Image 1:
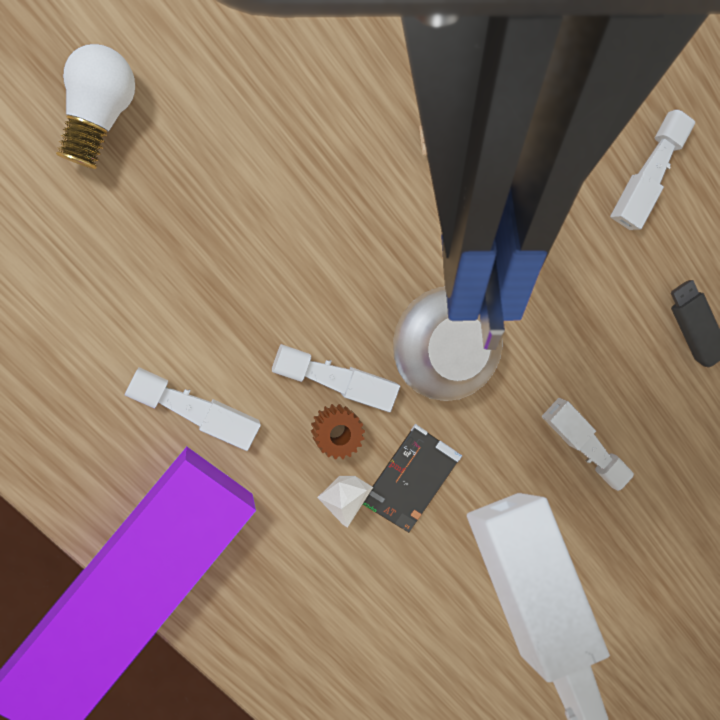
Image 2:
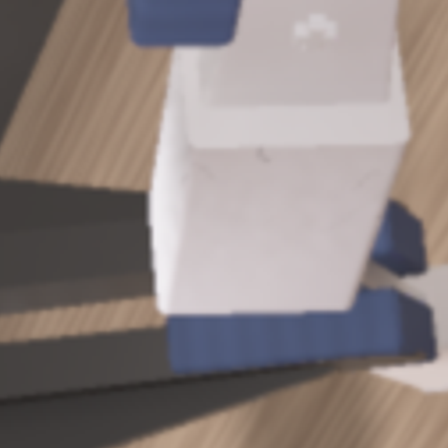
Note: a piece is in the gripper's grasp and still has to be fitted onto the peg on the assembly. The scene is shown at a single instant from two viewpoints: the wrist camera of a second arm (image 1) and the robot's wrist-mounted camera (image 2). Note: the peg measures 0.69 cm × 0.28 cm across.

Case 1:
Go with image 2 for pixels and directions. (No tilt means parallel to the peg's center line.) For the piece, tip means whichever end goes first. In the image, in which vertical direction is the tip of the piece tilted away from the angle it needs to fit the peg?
Down
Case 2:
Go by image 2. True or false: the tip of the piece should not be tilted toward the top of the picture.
False
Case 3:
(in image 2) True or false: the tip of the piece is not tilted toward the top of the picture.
True
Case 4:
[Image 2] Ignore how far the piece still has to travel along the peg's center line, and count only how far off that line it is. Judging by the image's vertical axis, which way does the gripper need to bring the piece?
Up
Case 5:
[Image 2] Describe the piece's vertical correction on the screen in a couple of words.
Move it up
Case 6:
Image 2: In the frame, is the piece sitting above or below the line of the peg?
Below
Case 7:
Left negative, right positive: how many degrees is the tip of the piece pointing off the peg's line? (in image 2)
-17°
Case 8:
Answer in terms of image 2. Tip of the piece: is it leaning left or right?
Left.
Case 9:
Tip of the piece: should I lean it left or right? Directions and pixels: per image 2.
Right.
